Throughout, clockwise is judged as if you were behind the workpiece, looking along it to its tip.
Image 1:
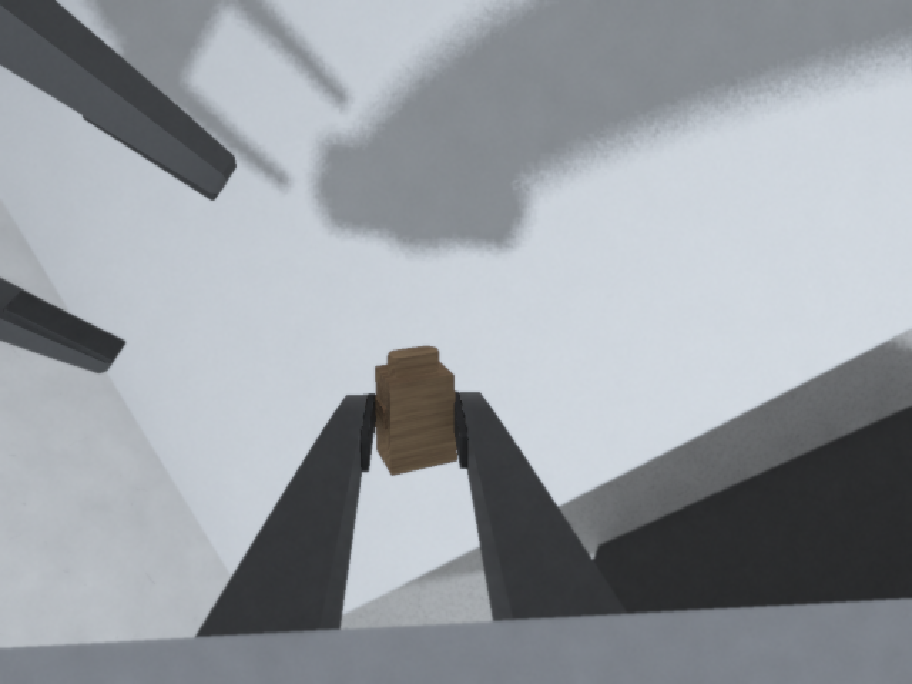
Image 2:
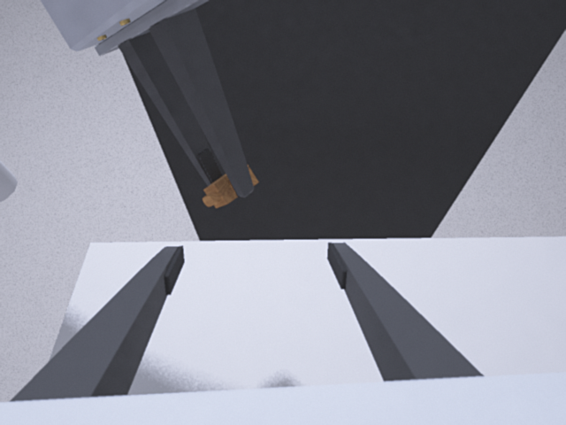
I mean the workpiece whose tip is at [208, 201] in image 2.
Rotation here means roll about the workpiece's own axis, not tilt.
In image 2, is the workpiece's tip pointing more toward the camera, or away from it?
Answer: Toward
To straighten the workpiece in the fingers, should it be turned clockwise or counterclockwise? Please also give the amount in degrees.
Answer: Counterclockwise, 19 deg
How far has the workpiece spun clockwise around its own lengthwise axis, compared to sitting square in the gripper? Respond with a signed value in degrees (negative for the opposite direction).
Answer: 19
